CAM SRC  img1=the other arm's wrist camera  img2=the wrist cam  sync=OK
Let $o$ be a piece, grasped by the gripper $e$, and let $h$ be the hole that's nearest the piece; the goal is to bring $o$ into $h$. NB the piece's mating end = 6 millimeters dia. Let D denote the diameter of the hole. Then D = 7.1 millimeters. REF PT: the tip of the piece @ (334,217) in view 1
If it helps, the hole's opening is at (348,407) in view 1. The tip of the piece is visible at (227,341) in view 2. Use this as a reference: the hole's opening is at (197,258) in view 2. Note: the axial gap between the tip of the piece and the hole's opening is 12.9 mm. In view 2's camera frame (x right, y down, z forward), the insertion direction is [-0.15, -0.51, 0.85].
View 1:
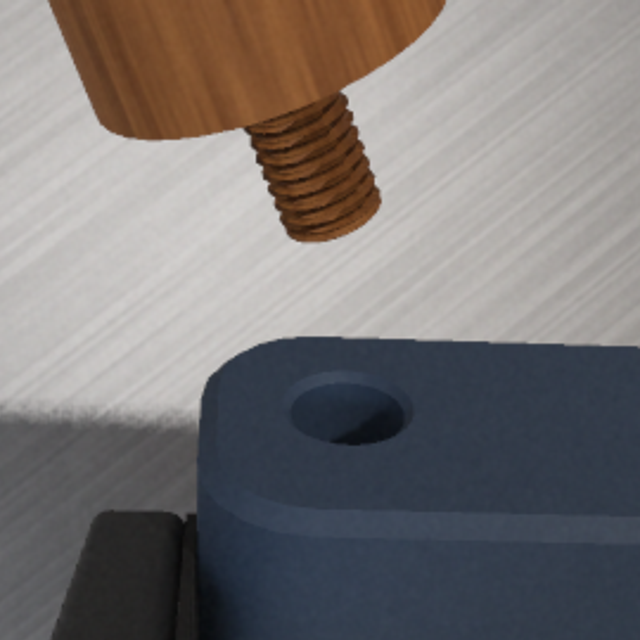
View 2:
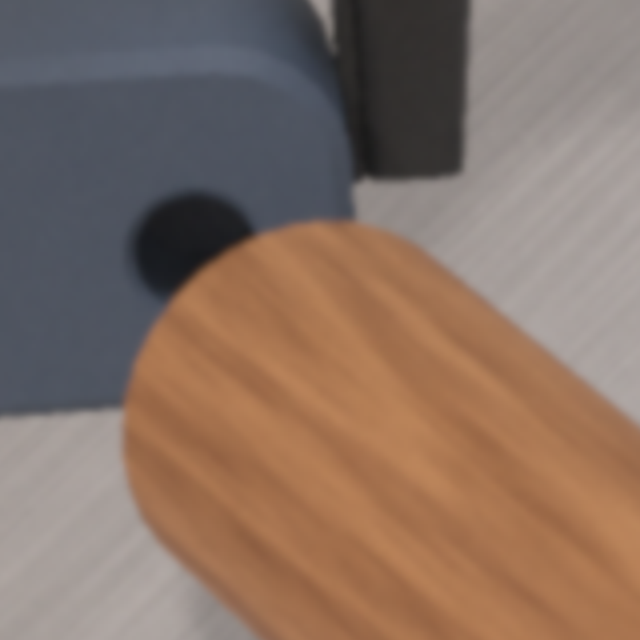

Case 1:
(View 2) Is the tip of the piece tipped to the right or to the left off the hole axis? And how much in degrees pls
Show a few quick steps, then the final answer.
Tip at (227,341)
30 mm back along its center line: (486,569)
If it were straight, that would be at (241,593)
The difference has a component of 247.9 px to the right
At about 22.42 px/mm, that's 247.9 / 22.42 = 11.1 mm
Its back end leans asin(11.1 / 30) = 22° that way, so its tip points to the left
So: 22° left
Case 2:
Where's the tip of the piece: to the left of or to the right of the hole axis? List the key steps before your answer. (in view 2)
Tip at (227,341), hole at (197,258)
Gap along the axis ≈ 12.9 mm
Pushed straight in, it lands at (223,256)
Its miss has a component of 25.7 px to the right
Scale that way ≈ 17.91 px/mm
Offset = 25.7 / 17.91 = 1.4 mm
So: right
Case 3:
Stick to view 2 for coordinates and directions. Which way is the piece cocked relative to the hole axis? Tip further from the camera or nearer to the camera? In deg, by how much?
0°
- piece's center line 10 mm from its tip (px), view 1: (273,54)
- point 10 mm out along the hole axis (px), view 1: (356,262)
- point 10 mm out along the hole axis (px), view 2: (199,322)
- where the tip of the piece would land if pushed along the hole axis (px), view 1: (324,406)
